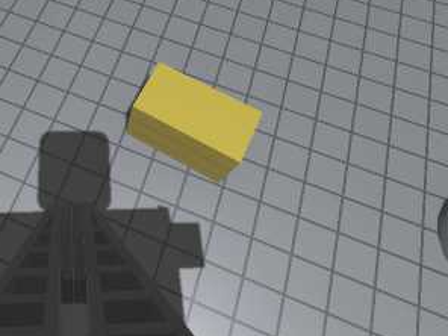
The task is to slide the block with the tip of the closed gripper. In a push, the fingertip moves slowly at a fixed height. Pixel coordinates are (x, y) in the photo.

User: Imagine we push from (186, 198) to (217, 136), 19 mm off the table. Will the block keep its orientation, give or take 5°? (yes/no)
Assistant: no
